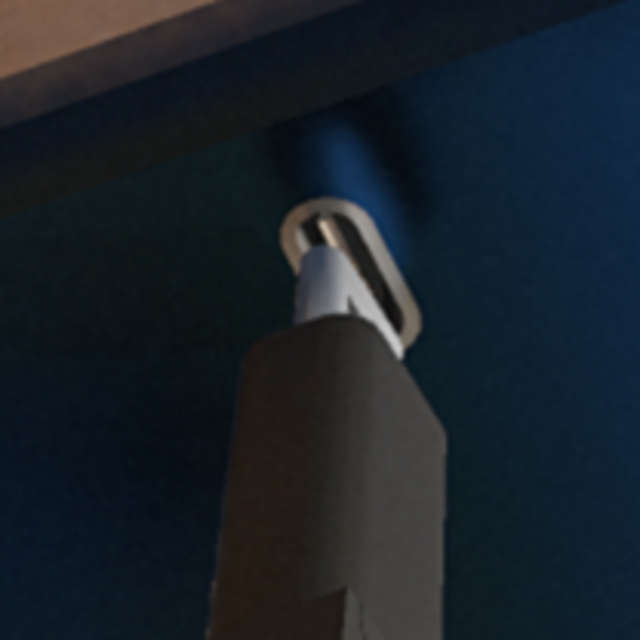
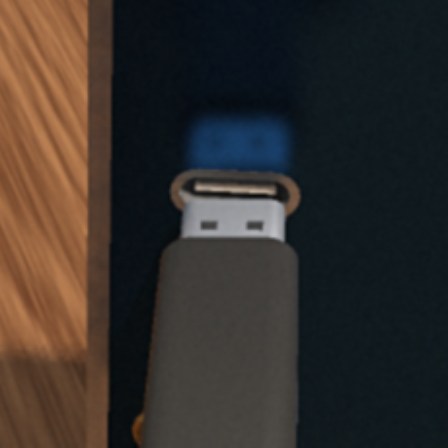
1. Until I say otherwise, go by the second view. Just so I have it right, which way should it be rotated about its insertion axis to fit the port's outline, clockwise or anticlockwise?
Clockwise
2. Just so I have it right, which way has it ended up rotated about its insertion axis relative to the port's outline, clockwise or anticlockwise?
Anticlockwise
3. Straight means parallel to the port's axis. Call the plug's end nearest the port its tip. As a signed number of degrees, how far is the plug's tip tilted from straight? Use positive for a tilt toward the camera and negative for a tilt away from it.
+2°
